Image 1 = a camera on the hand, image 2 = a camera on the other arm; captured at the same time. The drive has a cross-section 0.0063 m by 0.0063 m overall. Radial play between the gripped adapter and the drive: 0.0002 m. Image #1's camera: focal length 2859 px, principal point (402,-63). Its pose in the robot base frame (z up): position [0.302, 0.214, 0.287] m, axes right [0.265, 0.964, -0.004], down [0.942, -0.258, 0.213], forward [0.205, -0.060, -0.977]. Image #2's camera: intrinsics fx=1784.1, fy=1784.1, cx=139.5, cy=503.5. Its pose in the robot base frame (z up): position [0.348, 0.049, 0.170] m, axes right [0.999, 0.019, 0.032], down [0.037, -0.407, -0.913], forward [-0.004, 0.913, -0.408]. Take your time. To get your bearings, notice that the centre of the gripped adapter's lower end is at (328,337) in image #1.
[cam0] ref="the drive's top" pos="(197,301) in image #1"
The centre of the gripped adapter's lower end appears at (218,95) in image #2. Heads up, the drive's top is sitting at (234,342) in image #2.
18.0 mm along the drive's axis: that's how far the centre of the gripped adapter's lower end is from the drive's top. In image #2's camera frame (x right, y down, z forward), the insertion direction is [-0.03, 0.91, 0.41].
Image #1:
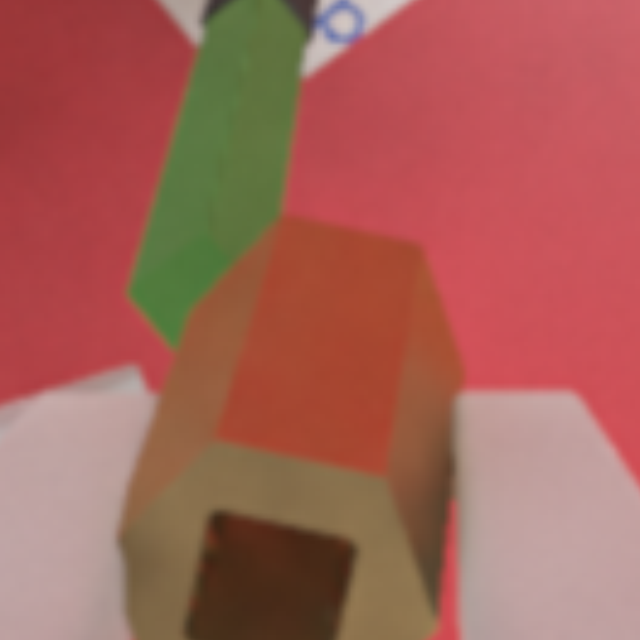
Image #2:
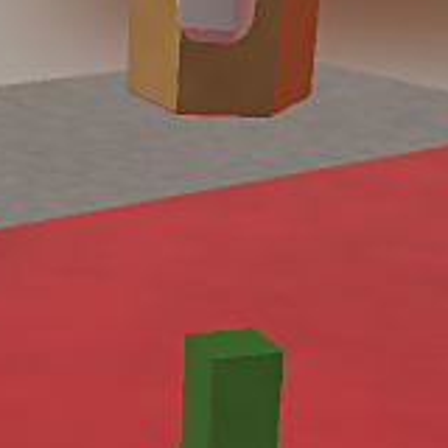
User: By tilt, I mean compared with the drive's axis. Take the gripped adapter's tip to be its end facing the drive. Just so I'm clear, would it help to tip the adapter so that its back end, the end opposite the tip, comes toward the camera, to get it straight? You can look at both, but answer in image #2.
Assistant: No
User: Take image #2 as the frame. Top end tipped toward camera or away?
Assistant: toward
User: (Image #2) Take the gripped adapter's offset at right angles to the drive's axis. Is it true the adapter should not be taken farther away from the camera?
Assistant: Yes
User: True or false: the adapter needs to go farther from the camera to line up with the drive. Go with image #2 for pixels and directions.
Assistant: False
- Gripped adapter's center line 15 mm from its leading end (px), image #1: (302,452)
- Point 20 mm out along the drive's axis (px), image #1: (169,426)
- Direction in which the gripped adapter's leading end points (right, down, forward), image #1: [0.06, -0.24, 0.97]
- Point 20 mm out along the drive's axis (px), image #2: (248,93)
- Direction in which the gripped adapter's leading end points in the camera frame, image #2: [-0.04, 0.88, 0.46]
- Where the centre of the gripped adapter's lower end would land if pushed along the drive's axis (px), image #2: (208,306)
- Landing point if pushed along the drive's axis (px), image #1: (337,233)
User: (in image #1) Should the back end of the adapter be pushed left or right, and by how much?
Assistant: Right, 3°
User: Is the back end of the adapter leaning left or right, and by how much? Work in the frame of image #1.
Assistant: Left, 3°
